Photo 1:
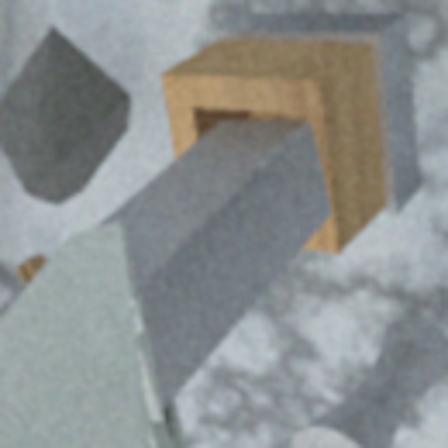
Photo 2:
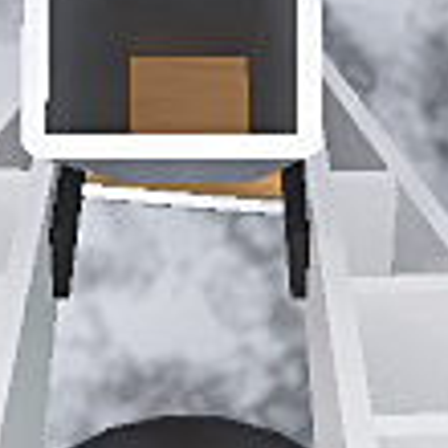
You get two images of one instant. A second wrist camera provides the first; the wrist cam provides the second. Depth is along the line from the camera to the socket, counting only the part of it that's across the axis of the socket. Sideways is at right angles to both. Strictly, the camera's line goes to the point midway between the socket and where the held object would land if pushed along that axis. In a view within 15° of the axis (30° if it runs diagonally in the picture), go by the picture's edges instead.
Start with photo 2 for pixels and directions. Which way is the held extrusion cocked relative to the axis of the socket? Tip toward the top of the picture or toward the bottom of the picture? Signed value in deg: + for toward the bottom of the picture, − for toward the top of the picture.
-2

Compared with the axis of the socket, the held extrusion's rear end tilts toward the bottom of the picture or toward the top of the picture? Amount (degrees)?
2° down

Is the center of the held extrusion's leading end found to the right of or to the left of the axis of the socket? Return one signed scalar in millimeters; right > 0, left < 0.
-0.4

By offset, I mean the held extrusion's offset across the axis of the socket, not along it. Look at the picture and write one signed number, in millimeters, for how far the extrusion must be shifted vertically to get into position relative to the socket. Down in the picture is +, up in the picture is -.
-6.8 mm

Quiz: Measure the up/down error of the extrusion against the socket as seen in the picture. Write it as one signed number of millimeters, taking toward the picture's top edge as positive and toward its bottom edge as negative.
-6.8 mm

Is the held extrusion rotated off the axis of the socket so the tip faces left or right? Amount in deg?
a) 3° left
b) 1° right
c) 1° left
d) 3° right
d

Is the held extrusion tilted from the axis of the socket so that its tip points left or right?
Right

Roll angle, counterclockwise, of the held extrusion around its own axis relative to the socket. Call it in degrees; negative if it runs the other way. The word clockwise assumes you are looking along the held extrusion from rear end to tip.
5
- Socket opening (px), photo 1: (247, 162)
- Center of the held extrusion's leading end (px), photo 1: (273, 169)
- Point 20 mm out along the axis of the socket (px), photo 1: (190, 206)
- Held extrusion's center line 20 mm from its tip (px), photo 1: (221, 220)
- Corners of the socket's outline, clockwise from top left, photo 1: (191, 106), (290, 113), (303, 220), (207, 207)
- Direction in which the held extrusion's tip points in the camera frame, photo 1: [0.54, -0.42, 0.73]
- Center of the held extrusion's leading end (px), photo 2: (188, 114)
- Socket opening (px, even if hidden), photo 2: (191, 69)
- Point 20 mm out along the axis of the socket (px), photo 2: (198, 50)
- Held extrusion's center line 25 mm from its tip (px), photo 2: (186, 102)
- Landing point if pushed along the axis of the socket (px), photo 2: (188, 115)
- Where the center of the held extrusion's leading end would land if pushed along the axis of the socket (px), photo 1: (278, 165)

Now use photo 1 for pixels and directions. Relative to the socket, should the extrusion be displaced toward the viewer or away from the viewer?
Away from the viewer

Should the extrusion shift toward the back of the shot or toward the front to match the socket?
Toward the back

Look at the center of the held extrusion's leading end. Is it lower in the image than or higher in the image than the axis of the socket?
Lower

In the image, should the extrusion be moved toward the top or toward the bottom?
Top
